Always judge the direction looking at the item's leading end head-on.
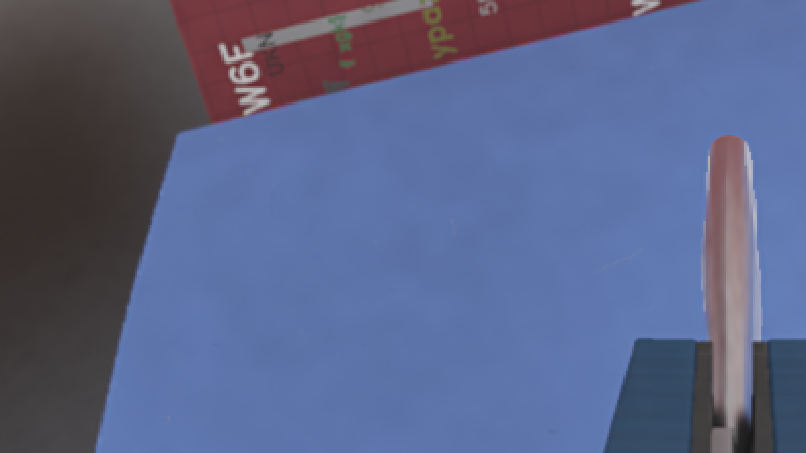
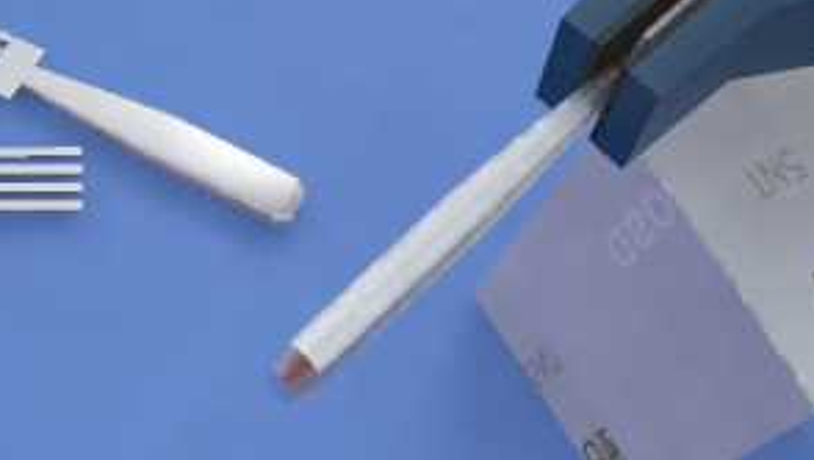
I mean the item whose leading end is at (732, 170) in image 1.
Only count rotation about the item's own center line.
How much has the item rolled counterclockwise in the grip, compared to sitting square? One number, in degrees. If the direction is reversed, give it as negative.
-6.0
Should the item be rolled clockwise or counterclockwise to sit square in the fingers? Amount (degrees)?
6.0° counterclockwise
